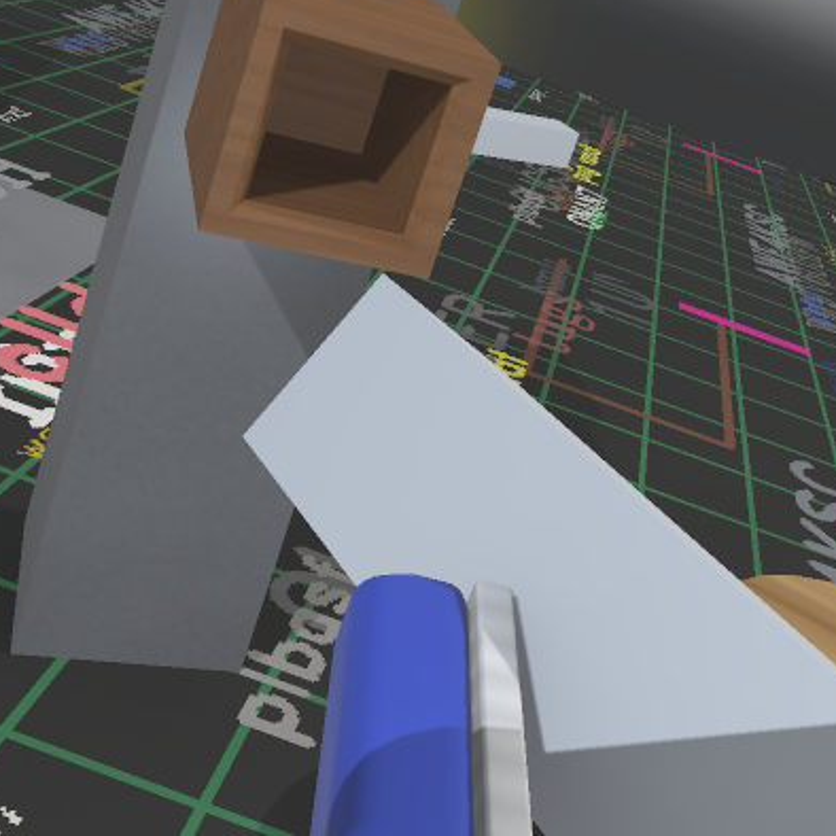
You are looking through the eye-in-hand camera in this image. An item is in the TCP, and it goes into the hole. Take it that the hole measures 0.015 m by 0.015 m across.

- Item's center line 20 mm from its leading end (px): (529, 558)
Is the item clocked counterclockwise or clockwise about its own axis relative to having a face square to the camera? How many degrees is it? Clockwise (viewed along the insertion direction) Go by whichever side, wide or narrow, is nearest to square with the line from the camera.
8.2° counterclockwise
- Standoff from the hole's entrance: 28.8 mm
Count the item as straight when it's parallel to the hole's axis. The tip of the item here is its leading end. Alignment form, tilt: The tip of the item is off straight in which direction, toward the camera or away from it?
The tip is off straight by 9.5° toward the camera.
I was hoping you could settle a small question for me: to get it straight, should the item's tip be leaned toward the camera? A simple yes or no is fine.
No
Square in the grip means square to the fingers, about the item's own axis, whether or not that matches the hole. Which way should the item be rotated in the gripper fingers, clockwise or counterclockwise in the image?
Counterclockwise
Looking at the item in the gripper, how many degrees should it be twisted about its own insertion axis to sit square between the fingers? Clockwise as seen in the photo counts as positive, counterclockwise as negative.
-27.5°
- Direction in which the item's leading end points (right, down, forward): [-0.56, -0.37, 0.74]
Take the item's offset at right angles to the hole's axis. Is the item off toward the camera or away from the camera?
away from the camera
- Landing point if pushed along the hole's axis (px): (320, 245)
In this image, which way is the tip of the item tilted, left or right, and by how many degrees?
Left, 14.5 degrees
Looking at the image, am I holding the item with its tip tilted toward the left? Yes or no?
Yes
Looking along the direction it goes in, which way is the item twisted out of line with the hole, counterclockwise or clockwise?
It's twisted 28.4° clockwise out of line.
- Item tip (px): (376, 398)
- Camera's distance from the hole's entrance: 11.8 cm
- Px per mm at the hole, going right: 11.3
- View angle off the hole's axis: 20.3°
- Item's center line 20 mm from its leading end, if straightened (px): (437, 565)
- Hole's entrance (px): (352, 146)
